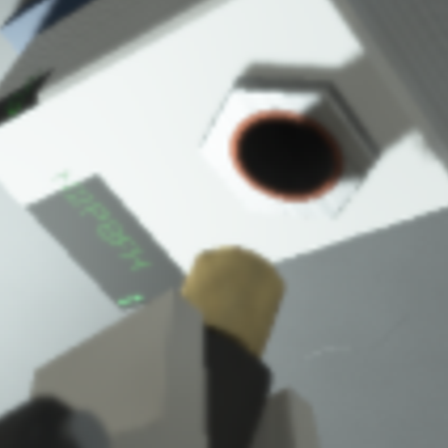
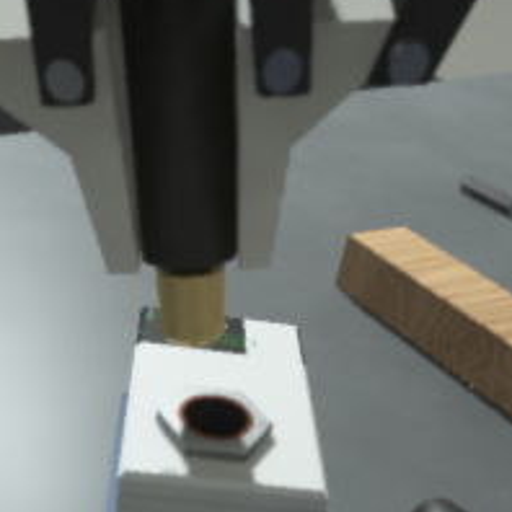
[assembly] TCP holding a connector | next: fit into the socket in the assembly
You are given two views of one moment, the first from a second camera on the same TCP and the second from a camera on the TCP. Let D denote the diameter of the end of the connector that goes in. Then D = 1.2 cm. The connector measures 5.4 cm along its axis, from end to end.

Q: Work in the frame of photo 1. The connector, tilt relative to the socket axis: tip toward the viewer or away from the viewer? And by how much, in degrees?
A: 14° toward
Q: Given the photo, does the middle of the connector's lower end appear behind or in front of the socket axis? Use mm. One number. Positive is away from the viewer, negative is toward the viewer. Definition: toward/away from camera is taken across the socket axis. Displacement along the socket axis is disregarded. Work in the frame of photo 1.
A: 9
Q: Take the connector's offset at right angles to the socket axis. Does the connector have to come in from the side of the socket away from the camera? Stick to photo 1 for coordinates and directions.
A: Yes
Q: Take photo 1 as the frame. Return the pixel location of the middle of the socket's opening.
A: (284, 157)
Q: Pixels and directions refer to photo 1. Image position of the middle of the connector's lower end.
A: (243, 264)
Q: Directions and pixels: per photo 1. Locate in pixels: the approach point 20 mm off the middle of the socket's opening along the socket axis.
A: (241, 267)
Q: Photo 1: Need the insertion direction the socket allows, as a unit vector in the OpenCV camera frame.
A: [0.34, -0.70, 0.63]
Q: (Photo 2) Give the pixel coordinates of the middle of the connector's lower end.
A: (193, 339)
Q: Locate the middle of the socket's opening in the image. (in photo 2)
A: (215, 416)
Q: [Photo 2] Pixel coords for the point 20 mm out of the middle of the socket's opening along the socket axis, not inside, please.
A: (233, 316)
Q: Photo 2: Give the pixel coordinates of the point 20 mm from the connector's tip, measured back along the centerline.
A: (187, 216)
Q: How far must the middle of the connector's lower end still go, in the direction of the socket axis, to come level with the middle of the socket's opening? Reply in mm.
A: 11 mm
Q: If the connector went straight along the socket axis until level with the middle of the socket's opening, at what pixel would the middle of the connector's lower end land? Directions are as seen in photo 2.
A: (186, 392)
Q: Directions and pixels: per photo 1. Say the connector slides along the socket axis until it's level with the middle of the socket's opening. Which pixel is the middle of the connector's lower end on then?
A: (266, 206)
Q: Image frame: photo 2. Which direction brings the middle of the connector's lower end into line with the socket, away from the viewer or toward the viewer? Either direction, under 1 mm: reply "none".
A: toward
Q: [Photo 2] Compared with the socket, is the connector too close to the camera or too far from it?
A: Too far
